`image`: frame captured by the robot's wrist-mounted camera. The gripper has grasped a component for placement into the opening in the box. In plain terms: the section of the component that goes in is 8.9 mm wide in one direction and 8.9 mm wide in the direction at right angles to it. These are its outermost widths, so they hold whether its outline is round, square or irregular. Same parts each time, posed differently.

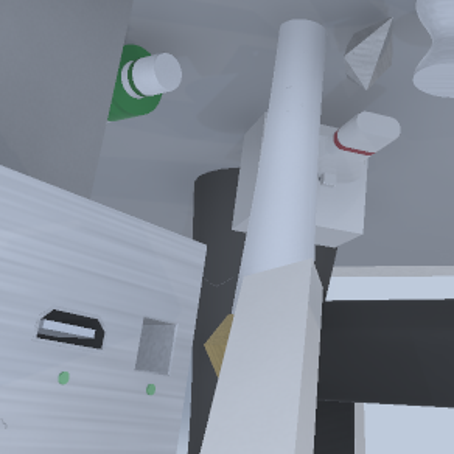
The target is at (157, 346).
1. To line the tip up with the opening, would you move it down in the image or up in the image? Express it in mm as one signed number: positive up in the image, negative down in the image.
0

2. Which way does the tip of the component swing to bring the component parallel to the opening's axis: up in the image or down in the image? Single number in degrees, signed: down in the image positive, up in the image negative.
0.0

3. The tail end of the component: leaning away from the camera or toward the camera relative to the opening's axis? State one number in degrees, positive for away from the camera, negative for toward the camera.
0.0

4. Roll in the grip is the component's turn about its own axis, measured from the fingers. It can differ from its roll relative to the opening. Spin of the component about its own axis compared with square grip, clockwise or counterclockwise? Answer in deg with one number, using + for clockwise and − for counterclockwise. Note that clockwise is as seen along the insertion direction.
0.0
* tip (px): (223, 348)
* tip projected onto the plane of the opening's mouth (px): (185, 347)
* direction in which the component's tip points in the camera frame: [-0.88, 0.13, 0.46]

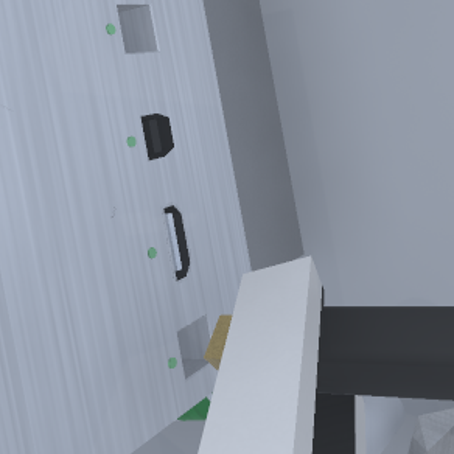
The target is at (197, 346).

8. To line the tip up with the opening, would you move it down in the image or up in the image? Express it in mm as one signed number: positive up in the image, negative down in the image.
0

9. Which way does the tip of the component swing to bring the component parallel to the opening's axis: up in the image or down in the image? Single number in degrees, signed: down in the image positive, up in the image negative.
0.3

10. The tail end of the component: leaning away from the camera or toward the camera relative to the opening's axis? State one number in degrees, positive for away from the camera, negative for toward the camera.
0.5

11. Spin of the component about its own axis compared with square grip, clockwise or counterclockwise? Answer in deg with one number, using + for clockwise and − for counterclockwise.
-23.0
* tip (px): (222, 347)
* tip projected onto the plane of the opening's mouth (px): (197, 347)
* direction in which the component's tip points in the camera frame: [-0.88, 0.13, 0.46]

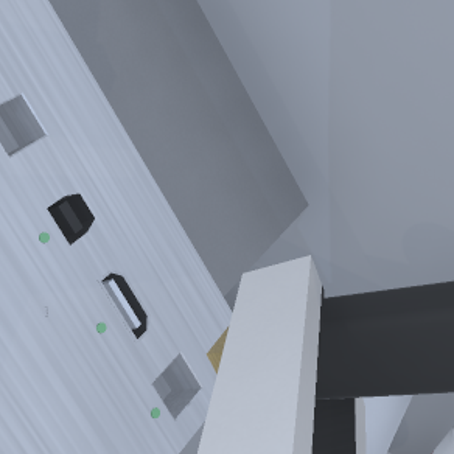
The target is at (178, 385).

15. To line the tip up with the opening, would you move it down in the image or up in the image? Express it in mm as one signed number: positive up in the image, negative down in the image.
-4

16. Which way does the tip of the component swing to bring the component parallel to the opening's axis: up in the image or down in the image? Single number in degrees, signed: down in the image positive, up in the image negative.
0.9

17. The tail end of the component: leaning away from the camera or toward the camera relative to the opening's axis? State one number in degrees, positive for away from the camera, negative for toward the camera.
6.6

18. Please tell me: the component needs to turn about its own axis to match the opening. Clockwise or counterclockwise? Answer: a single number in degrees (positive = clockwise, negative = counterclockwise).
0.0

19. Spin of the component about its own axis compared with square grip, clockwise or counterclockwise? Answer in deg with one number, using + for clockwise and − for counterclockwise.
0.3
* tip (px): (227, 357)
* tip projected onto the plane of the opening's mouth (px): (165, 364)
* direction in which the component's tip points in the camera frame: [-0.84, 0.24, 0.49]
